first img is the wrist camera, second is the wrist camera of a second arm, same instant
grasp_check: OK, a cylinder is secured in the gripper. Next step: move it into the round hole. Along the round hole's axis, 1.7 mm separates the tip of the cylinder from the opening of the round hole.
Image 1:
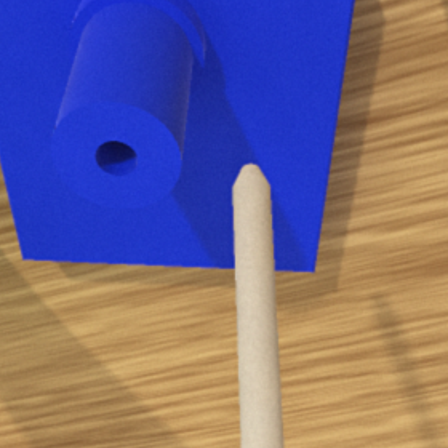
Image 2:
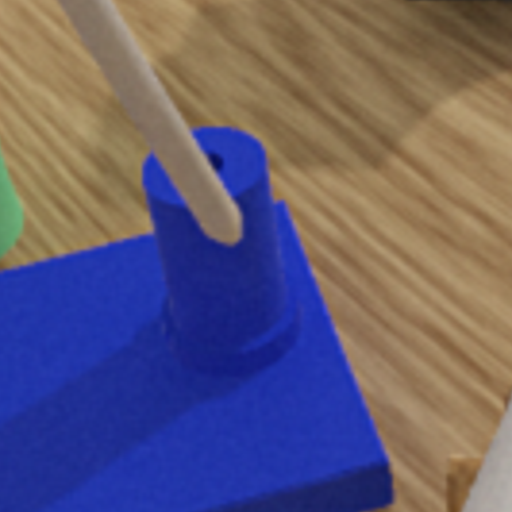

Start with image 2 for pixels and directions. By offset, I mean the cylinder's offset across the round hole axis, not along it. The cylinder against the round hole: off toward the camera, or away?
toward the camera

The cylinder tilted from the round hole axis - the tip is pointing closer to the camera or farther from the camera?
Farther

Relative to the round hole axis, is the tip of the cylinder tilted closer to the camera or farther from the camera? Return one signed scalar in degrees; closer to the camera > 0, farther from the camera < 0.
-5

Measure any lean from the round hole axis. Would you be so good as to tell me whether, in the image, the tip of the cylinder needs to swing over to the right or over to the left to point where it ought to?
It needs to swing 16° over to the left.
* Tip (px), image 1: [250, 169]
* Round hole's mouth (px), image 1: [116, 158]
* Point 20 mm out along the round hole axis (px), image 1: [98, 248]
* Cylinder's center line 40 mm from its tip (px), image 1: [261, 423]
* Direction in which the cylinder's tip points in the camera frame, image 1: [-0.04, -0.92, 0.40]
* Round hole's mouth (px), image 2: [203, 164]
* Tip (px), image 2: [231, 237]
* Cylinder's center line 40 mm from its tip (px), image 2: [107, 38]
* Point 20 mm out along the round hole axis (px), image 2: [185, 56]
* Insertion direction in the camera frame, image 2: [-0.05, 0.74, 0.68]
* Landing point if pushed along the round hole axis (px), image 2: [233, 246]
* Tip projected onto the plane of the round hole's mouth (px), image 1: [250, 162]
